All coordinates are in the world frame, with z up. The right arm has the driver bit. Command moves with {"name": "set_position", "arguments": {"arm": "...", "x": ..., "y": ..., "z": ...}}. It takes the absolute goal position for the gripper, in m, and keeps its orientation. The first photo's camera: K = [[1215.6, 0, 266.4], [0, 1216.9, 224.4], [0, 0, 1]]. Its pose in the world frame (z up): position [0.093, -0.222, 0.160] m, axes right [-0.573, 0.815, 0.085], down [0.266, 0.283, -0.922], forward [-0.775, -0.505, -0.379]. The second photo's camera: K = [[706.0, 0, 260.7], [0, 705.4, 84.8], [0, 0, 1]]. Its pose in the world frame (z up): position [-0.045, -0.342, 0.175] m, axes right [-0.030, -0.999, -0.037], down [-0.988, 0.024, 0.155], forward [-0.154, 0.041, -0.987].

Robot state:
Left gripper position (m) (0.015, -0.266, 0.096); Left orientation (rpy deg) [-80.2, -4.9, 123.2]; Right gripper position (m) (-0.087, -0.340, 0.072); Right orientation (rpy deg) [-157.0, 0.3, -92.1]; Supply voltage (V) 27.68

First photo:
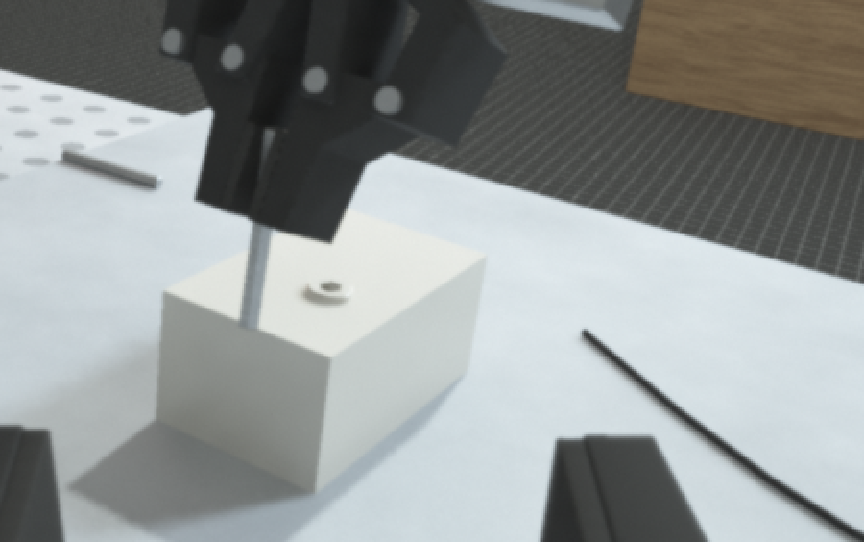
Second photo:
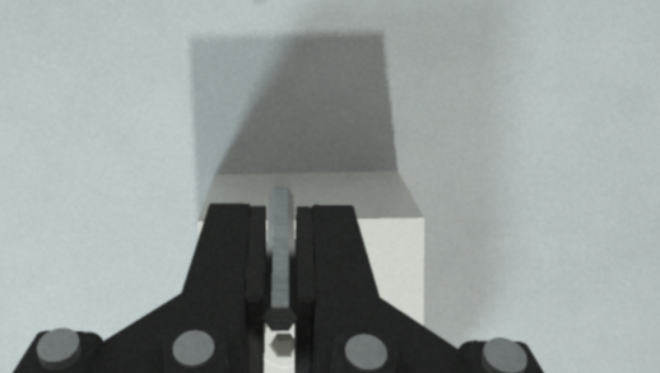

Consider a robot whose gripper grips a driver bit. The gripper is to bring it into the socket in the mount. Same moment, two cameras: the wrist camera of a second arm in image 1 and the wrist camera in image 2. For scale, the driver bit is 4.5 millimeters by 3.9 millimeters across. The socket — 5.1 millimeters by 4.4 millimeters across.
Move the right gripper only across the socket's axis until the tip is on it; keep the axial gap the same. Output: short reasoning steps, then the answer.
Now at (-0.087, -0.340, 0.072)
Move by (-0.030, 0.000, 0.000)
x: -0.087 - 0.030 = -0.117
y: -0.340 + 0.000 = -0.340
z: 0.072 + 0.000 = 0.072
Final answer: {"name": "set_position", "arguments": {"arm": "right", "x": -0.117, "y": -0.340, "z": 0.072}}
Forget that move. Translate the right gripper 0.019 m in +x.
{"name": "set_position", "arguments": {"arm": "right", "x": -0.068, "y": -0.340, "z": 0.072}}
